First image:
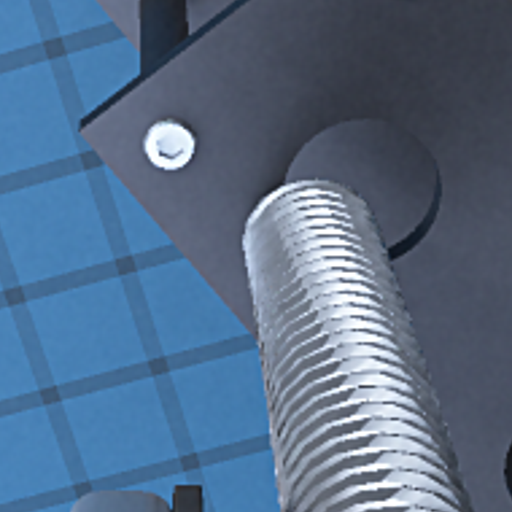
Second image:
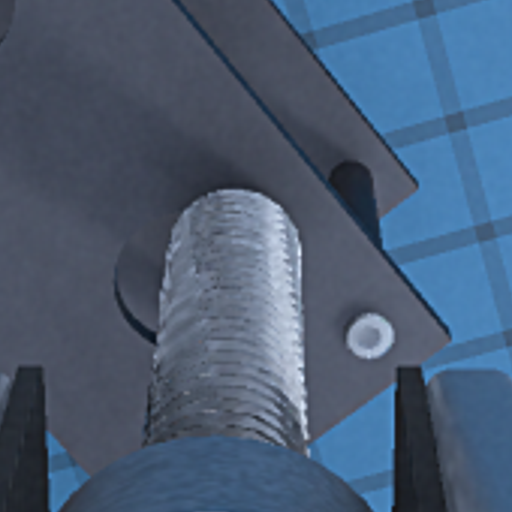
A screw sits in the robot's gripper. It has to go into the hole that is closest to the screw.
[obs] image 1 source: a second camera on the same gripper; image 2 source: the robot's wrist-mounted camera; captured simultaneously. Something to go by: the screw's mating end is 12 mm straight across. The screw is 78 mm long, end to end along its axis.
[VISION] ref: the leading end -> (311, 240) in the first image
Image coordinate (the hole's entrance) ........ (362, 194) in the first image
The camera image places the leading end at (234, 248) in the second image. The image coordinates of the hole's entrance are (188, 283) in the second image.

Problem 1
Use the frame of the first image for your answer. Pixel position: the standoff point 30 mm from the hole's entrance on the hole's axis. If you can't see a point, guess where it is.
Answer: (409, 342)
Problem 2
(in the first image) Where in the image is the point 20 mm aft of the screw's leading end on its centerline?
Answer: (334, 337)
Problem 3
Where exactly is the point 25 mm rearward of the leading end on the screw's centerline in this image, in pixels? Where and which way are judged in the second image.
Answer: (229, 352)
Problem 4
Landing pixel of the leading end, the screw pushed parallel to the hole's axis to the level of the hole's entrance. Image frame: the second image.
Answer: (234, 244)
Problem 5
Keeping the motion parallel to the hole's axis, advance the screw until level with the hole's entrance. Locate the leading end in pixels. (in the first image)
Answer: (310, 235)
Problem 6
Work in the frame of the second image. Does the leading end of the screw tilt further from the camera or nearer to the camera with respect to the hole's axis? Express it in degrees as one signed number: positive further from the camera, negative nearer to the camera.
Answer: 0
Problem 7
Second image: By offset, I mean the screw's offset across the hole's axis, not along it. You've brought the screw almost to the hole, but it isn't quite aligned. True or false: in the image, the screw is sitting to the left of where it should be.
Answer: False
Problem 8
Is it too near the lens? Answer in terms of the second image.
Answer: Yes
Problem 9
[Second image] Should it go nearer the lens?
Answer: No
